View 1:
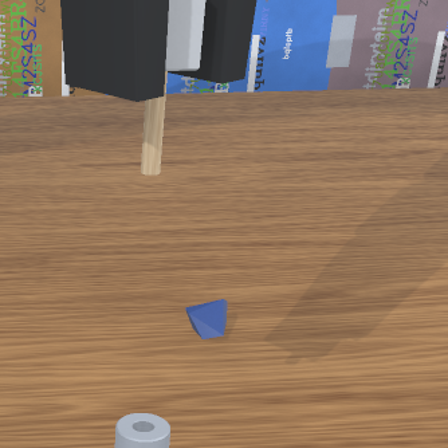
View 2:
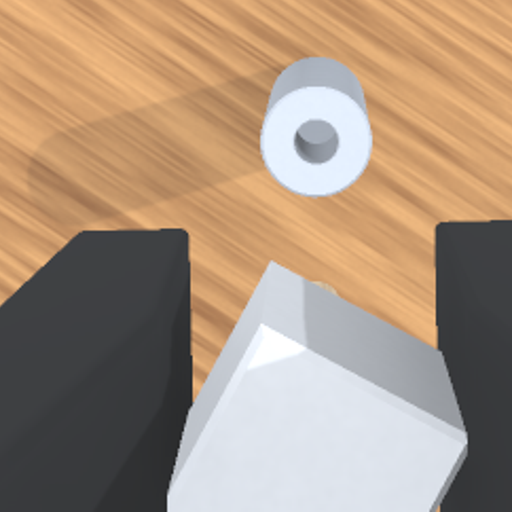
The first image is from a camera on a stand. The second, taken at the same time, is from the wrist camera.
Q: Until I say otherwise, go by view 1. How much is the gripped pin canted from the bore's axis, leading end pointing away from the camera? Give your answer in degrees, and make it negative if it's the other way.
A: 1
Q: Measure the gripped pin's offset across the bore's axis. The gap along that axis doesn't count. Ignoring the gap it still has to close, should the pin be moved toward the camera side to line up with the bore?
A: Yes
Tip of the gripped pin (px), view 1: (150, 172)
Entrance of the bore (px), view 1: (143, 426)
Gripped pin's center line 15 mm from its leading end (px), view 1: (154, 107)
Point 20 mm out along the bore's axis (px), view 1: (147, 360)
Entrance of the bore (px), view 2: (316, 142)
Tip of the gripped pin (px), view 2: (315, 307)
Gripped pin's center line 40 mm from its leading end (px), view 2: (310, 484)
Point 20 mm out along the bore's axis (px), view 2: (315, 171)
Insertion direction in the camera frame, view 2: [-0.02, -0.04, 1.00]
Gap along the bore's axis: 69.0 mm
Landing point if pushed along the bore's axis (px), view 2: (317, 160)
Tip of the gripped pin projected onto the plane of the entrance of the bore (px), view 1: (136, 422)
